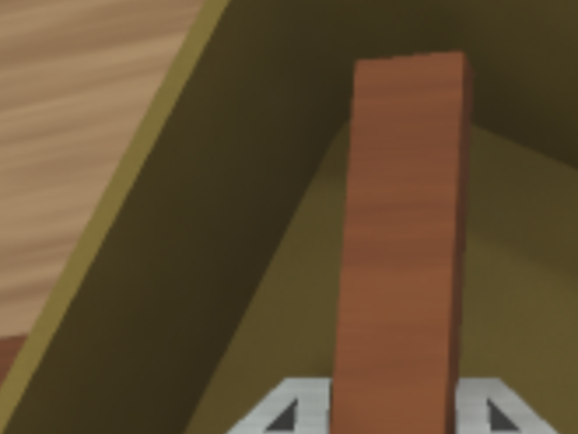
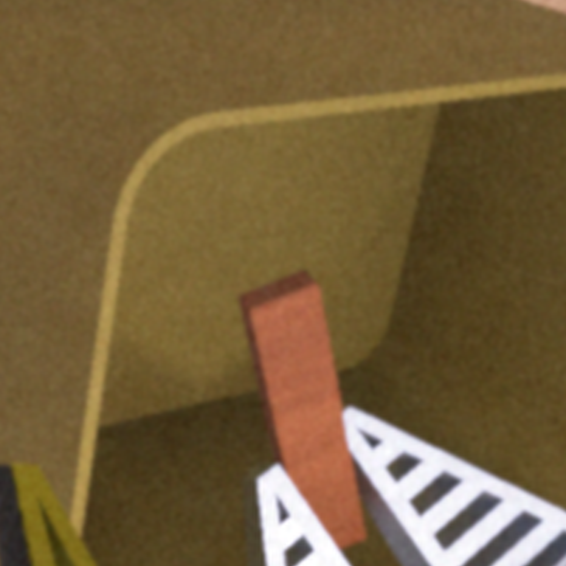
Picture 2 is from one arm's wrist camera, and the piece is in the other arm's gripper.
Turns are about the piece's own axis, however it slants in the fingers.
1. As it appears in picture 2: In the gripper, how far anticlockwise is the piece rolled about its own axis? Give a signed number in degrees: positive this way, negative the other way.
-17
